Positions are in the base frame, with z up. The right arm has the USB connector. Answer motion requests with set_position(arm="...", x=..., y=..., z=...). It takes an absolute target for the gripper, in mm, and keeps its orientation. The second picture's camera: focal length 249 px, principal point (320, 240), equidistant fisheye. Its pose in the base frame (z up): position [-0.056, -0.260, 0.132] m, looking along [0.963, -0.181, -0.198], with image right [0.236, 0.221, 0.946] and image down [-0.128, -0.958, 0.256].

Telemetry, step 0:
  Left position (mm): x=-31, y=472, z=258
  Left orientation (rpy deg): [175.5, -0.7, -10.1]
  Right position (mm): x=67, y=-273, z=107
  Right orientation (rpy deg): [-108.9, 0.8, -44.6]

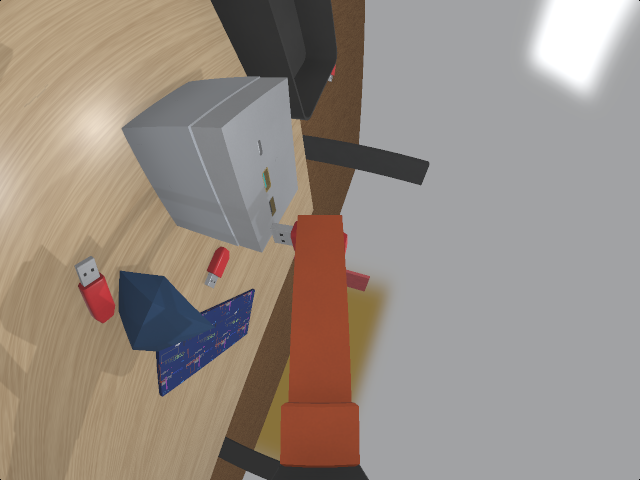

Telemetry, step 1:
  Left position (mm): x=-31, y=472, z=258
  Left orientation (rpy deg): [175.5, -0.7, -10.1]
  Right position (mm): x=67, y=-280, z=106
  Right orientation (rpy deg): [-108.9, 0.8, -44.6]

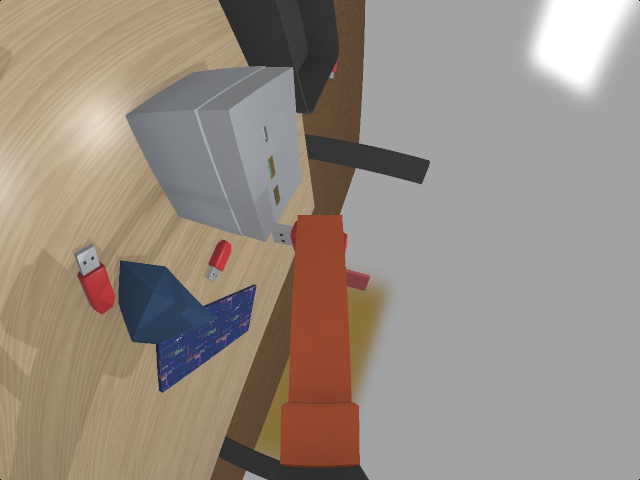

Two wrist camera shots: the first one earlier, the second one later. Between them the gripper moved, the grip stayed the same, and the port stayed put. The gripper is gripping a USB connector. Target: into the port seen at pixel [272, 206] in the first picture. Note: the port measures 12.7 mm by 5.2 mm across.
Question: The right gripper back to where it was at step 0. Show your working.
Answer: Now at x=67, y=-280, z=106
Move by x=0, y=7, z=1
x: 67 + 0 = 67
y: -280 + 7 = -273
z: 106 + 1 = 107
Answer: set_position(arm="right", x=67, y=-273, z=107)

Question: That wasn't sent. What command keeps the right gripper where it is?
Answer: set_position(arm="right", x=67, y=-280, z=106)
